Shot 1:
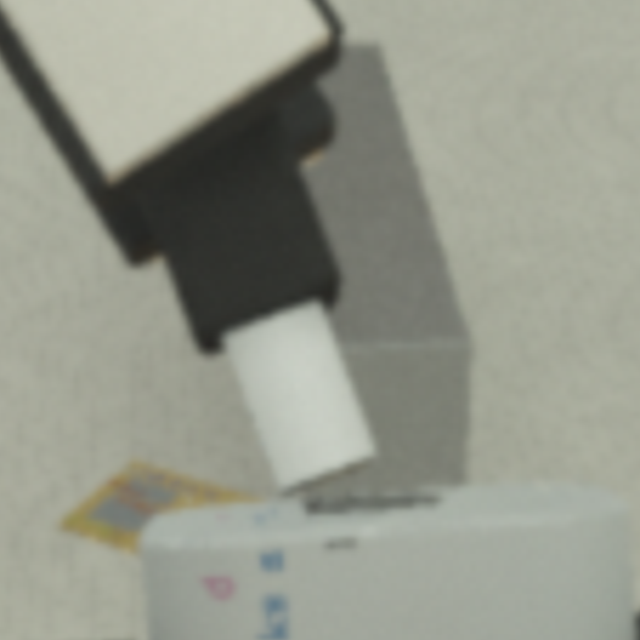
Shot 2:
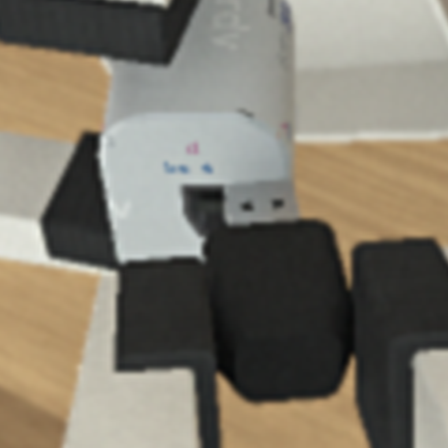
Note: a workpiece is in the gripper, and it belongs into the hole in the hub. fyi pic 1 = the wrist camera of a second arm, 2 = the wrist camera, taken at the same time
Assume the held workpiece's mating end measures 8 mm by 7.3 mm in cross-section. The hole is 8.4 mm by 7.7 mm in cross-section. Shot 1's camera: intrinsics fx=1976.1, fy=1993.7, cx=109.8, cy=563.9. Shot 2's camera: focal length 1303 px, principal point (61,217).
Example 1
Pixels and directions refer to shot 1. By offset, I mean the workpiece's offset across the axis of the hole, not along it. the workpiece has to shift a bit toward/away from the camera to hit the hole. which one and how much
toward, 4.1 mm

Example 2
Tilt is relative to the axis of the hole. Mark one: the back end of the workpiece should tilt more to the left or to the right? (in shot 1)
right

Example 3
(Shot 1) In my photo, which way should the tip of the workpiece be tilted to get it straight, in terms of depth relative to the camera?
Away from the camera

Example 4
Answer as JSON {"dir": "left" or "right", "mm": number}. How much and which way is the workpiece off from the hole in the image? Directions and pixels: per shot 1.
{"dir": "left", "mm": 3.0}

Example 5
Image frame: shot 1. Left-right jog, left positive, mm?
-3.0 mm

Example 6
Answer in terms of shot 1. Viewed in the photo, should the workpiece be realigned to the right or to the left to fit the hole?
Right
